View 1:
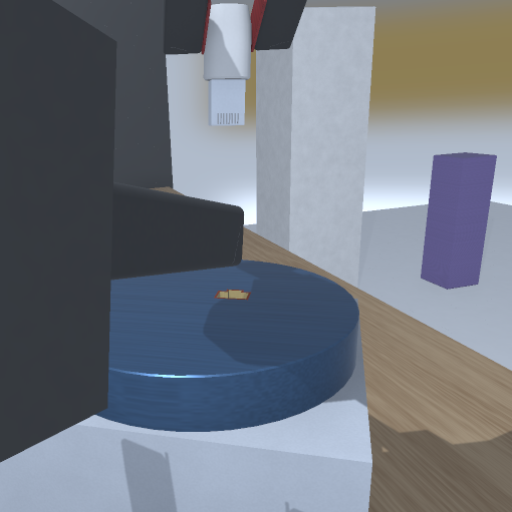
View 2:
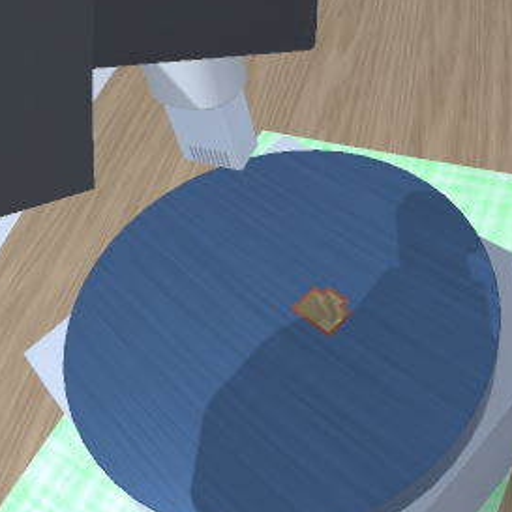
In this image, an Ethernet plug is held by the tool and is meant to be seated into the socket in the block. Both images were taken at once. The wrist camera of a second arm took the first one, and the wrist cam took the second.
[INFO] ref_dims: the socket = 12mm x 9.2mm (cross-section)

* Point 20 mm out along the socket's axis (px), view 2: [305, 269]
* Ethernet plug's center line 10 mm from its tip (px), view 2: [207, 109]
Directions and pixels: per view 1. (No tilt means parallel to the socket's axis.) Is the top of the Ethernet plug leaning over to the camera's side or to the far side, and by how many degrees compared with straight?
To the far side, 2 degrees.
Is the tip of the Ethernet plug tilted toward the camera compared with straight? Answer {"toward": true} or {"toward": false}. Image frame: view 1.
{"toward": true}
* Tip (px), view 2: [221, 152]
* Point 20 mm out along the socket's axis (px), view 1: [231, 247]
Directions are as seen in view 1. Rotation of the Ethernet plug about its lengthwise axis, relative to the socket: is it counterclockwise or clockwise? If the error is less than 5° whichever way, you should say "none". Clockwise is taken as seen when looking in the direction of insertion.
Counterclockwise
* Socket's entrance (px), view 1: [232, 295]
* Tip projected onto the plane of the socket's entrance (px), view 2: [301, 332]
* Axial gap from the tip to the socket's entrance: 66.6 mm
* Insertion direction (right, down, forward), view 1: [0.05, 0.94, 0.33]
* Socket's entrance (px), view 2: [321, 310]
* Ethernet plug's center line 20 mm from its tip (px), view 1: [227, 64]
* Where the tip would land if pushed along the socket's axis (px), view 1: [229, 302]
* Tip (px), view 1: [226, 125]
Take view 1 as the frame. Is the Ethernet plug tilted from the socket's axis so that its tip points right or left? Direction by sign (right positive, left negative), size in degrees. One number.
-2
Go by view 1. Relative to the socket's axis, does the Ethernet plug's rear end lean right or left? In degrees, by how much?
2° right
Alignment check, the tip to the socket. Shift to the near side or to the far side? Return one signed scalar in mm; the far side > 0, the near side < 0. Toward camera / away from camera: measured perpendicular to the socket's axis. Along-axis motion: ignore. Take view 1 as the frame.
7.7
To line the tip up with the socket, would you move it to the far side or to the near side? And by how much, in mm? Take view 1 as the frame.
7.7 mm to the far side
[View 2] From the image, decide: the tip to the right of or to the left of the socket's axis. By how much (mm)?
6.8 mm left
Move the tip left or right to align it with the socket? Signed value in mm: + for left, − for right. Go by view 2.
-6.8
